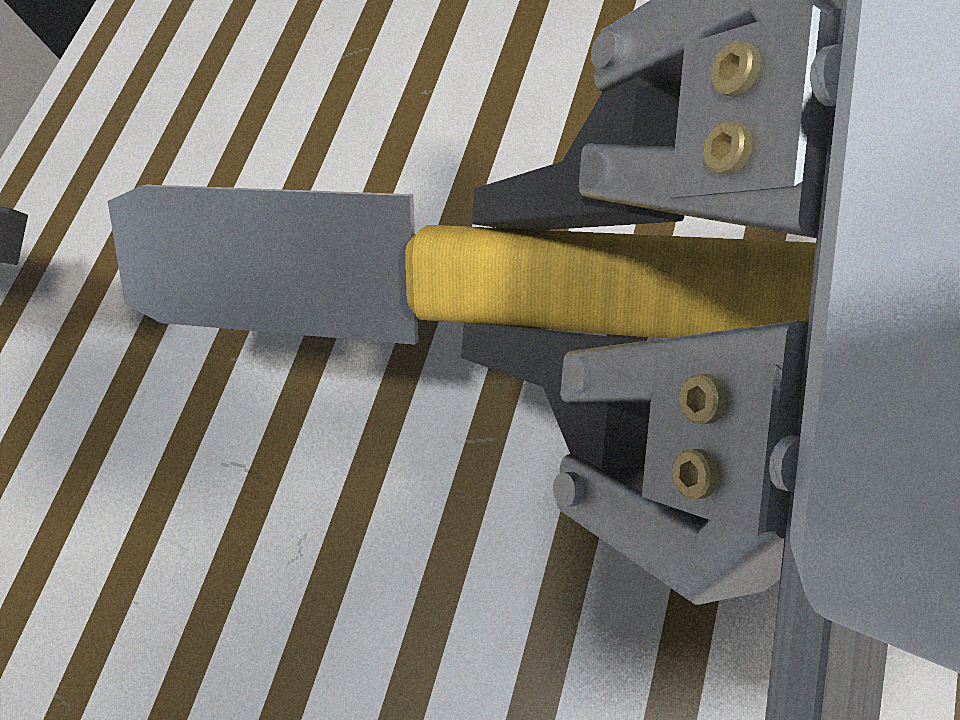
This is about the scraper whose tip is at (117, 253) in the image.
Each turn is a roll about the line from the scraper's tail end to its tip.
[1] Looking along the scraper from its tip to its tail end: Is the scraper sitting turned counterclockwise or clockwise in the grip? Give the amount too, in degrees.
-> Clockwise, 17°
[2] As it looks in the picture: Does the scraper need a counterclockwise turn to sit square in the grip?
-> No
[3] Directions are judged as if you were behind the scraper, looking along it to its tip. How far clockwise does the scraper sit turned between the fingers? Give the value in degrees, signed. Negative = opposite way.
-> -17
